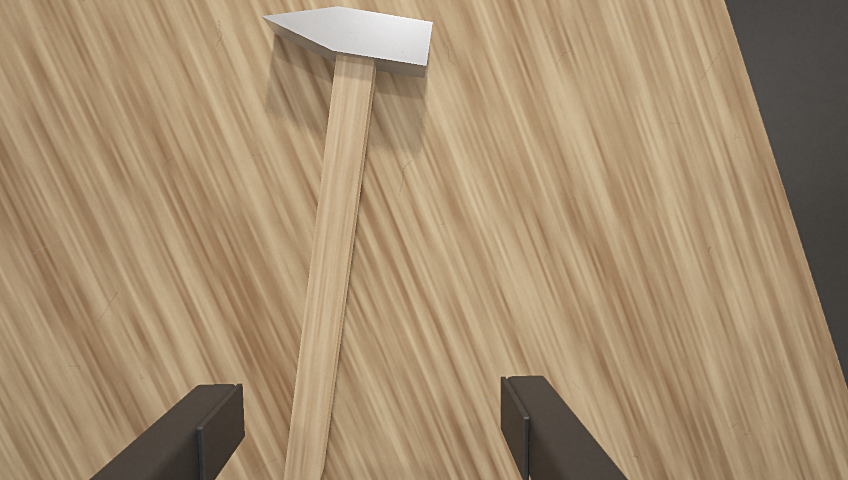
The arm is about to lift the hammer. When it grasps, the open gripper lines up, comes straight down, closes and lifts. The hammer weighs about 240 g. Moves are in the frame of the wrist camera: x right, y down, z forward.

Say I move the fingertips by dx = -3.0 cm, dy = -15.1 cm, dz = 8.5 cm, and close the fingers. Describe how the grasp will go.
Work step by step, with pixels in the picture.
Open fingertips: [254, 36] and [410, 37]
Their height above the table: 0.9 cm
Way in: a finger hits the hammer at [410, 19].
Answer: A finger hits the hammer on the way in.
